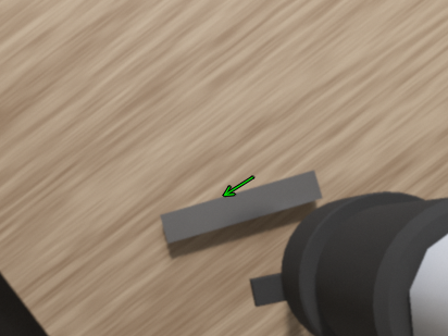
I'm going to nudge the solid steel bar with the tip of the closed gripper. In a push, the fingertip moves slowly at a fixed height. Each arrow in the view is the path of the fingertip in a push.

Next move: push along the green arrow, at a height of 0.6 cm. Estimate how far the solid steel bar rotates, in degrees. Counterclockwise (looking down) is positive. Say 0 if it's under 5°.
0
